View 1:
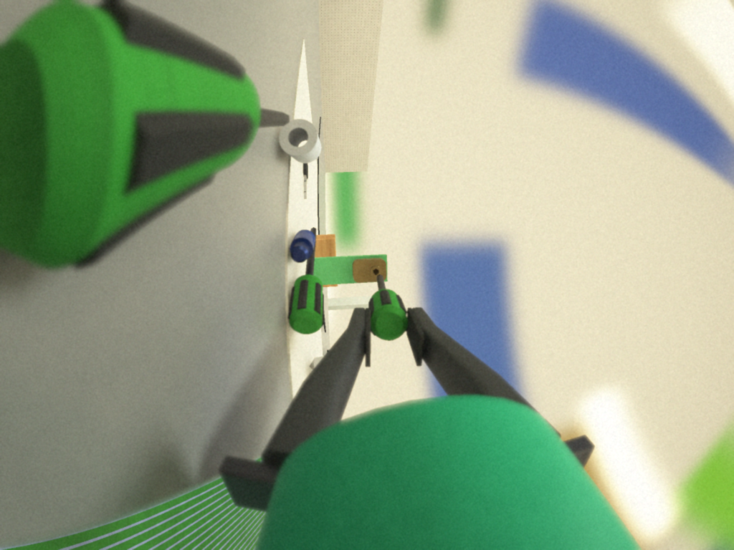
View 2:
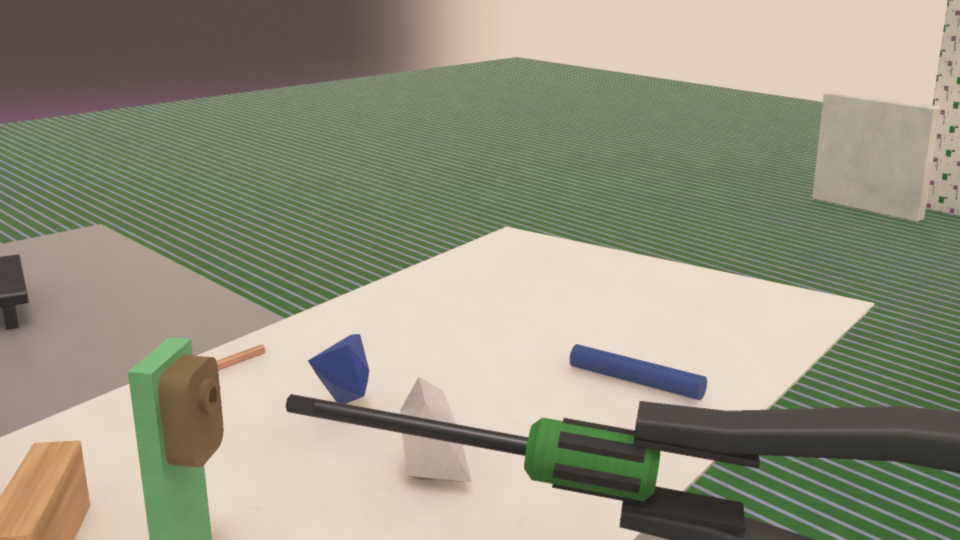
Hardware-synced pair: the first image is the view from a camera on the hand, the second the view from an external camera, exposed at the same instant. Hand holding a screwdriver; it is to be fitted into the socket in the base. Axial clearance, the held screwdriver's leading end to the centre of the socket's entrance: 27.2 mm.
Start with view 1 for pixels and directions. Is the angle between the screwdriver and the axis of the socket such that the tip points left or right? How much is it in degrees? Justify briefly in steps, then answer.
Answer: Tip at (379, 277)
50 mm back along its center line: (382, 290)
If it were straight, that would be at (388, 290)
The difference has a component of 6.4 px left
At about 1.25 px/mm, that's 6.4 / 1.25 = 5.1 mm
Its tail end leans asin(5.1 / 50) = 6° that way, so its tip points right
So: right, 6°
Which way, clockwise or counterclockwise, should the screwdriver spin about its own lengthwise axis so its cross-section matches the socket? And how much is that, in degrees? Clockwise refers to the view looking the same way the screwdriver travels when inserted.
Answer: counterclockwise, 2°
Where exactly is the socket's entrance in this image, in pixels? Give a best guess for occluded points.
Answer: (375, 271)
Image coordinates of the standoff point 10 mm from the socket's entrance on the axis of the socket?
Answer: (377, 273)
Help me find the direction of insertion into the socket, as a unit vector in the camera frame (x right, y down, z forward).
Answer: [-0.10, -0.20, 0.97]
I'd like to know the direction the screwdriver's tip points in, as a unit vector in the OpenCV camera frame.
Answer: [0.00, -0.20, 0.98]
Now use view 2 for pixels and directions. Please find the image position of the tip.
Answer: (288, 402)
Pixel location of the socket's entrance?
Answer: (213, 396)
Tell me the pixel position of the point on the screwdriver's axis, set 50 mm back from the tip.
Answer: (430, 428)
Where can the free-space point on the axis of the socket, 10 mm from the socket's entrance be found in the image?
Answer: (240, 398)
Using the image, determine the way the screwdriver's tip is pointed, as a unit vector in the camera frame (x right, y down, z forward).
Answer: [-0.98, -0.16, 0.14]
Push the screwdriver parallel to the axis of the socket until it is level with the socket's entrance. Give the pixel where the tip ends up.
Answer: (213, 396)
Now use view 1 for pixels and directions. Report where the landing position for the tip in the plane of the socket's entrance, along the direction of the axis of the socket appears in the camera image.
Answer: (375, 271)
